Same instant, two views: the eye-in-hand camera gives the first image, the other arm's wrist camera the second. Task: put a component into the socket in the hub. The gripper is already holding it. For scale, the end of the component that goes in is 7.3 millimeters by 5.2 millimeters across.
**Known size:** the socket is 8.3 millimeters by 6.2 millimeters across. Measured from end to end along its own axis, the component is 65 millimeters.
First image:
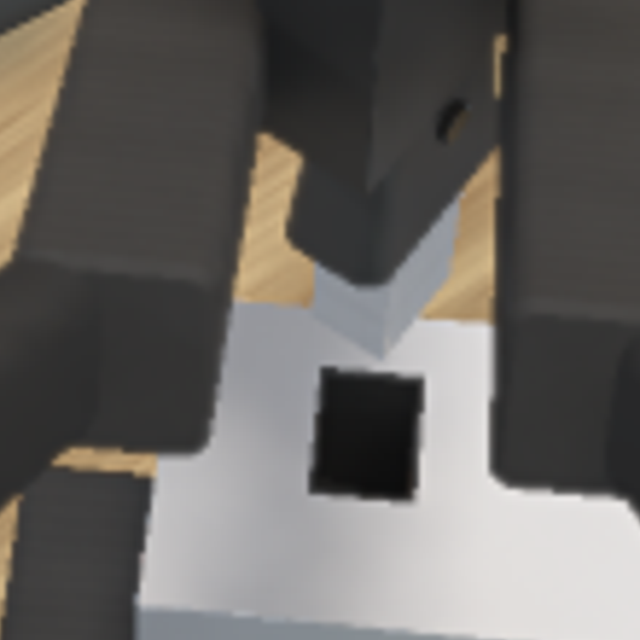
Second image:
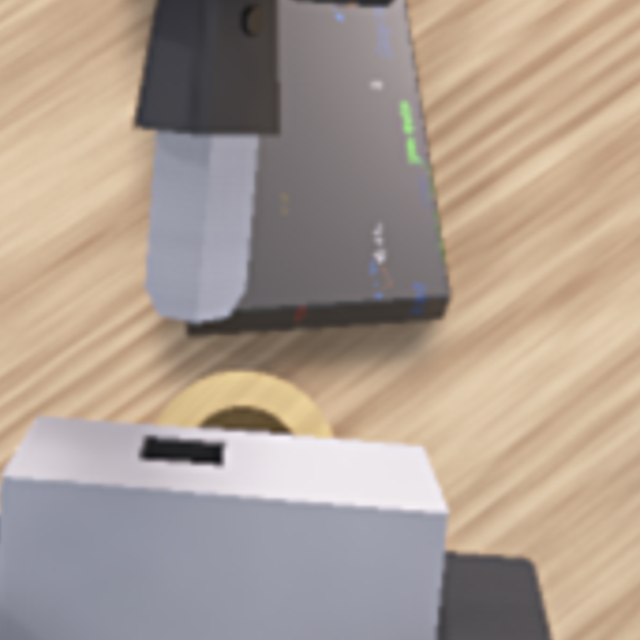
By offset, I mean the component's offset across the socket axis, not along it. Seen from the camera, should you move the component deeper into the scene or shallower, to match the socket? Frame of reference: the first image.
Shallower
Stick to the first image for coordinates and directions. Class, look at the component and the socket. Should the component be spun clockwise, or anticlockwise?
anticlockwise
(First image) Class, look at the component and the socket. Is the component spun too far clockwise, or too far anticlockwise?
clockwise
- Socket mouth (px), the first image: [367, 434]
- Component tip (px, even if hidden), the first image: [378, 314]
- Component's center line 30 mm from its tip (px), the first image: [410, 32]
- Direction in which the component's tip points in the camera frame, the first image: [-0.07, 0.67, 0.74]
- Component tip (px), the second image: [193, 315]
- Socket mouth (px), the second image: [182, 450]
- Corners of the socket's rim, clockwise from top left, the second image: [148, 436], [222, 442], [219, 465], [141, 459]
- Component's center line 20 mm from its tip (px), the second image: [212, 73]
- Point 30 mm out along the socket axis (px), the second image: [211, 84]
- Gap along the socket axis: 11 mm
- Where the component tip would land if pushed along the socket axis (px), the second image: [183, 443]
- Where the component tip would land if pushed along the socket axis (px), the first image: [369, 399]
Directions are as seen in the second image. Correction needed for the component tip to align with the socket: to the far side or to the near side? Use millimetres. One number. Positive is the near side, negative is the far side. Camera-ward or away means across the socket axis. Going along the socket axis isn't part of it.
2
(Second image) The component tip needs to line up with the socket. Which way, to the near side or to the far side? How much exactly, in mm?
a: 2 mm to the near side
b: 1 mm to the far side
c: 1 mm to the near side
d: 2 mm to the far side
a
